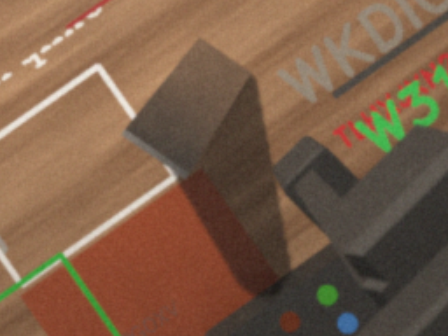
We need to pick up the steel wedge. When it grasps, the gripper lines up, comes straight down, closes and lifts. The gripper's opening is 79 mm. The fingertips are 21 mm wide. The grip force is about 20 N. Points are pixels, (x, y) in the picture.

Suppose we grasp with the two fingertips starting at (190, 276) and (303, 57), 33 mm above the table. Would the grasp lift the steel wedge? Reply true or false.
false
